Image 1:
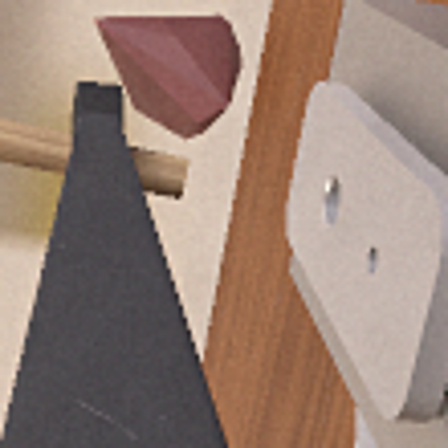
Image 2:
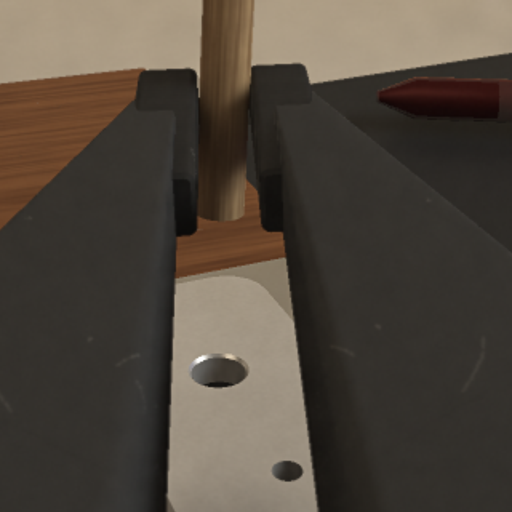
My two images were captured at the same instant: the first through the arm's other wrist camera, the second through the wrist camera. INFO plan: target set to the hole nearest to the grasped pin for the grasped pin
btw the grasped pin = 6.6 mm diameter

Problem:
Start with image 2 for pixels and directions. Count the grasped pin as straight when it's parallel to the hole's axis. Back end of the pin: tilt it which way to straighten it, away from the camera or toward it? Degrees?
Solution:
Toward the camera, 4°
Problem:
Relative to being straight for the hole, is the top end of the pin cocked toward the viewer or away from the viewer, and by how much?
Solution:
Away from the viewer, 4°
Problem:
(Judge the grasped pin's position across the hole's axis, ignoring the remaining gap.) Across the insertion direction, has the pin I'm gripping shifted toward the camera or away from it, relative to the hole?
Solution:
It has shifted away from the camera.
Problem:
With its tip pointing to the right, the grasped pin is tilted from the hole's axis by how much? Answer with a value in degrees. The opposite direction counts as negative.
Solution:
-3
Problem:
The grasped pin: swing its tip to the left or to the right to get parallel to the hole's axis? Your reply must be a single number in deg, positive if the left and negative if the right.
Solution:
-3
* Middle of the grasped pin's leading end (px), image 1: [183, 178]
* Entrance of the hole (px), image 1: [331, 201]
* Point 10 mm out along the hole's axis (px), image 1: [269, 194]
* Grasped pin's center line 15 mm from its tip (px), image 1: [90, 159]
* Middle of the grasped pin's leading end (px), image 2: [219, 212]
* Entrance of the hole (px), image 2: [218, 370]
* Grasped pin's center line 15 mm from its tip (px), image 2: [224, 103]
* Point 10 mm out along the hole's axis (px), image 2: [217, 306]
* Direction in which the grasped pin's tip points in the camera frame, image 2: [-0.04, 0.98, 0.22]
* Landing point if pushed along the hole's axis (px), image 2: [220, 367]
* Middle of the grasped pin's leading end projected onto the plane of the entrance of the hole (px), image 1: [331, 197]
